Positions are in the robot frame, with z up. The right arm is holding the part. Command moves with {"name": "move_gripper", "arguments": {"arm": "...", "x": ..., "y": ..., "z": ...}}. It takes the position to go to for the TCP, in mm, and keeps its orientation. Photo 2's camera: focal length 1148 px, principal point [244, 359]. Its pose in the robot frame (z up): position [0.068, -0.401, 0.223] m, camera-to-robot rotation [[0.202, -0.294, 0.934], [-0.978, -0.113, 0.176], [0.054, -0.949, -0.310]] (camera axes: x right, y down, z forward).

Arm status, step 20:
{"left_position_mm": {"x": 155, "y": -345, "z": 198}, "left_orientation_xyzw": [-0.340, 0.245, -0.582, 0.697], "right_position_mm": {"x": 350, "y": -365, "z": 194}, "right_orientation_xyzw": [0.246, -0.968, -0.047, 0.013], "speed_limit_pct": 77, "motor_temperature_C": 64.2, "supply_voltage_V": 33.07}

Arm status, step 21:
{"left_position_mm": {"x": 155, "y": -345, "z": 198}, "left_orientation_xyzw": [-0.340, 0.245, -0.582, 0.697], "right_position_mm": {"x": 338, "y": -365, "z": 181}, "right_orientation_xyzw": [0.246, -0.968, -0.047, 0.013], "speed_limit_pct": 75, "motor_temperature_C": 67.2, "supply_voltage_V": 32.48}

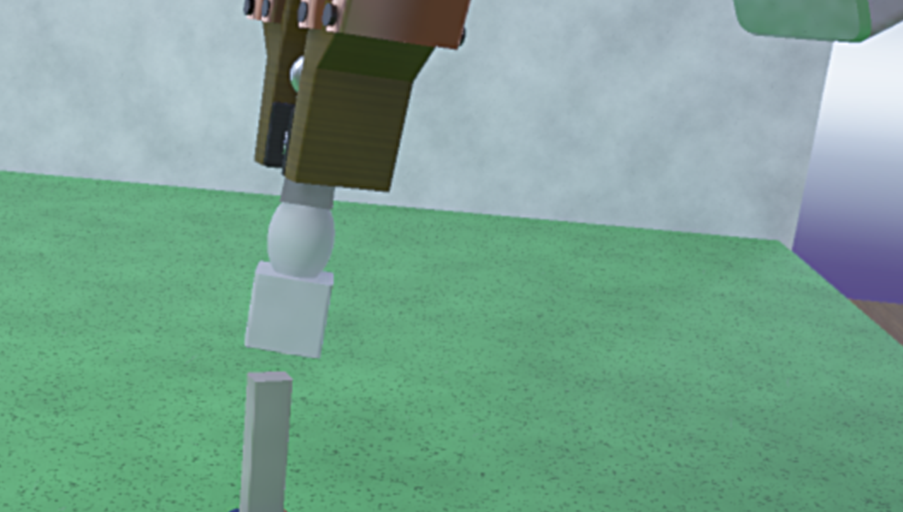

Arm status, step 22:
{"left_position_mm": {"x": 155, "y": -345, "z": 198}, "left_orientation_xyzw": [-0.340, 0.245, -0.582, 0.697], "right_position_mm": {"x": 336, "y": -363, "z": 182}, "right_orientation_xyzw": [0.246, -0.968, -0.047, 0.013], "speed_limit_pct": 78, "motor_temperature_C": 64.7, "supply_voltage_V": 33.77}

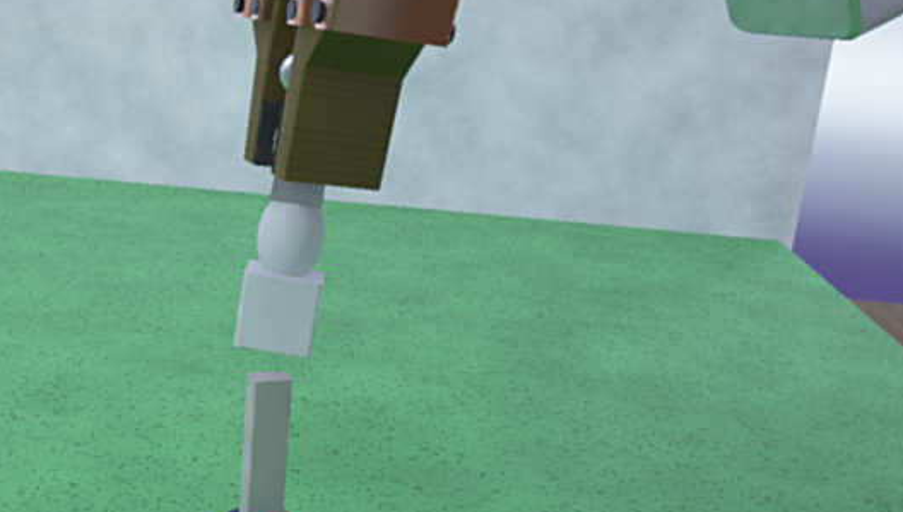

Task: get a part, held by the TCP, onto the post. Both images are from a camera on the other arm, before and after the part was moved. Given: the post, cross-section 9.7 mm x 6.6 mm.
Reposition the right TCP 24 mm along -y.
{"name": "move_gripper", "arguments": {"arm": "right", "x": 336, "y": -387, "z": 182}}
